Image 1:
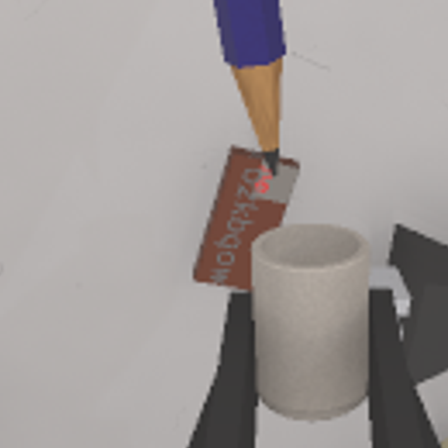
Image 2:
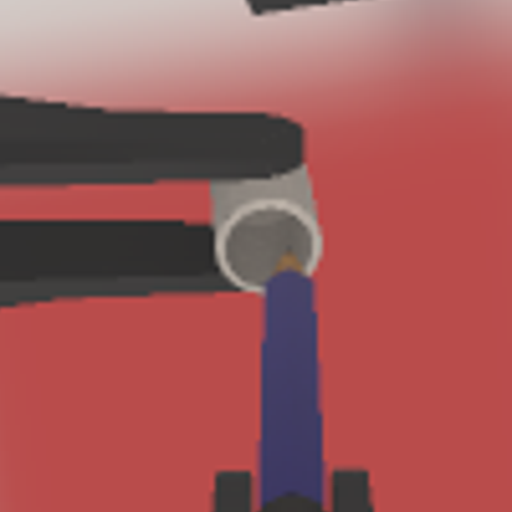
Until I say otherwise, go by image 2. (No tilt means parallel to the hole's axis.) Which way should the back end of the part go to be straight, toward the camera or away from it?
Away from the camera, by 7°.

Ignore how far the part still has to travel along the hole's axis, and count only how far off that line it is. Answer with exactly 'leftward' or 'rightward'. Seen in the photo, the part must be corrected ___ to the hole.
leftward

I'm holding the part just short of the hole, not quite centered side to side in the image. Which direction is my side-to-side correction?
Leftward.

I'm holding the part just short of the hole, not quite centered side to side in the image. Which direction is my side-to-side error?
Rightward.

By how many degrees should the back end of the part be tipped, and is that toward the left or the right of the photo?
3°, toward the right.

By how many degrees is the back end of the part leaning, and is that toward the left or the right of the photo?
3°, toward the left.

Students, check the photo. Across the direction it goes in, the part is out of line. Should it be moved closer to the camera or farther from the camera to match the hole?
Farther

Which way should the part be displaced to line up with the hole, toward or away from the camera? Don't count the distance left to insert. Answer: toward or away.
away
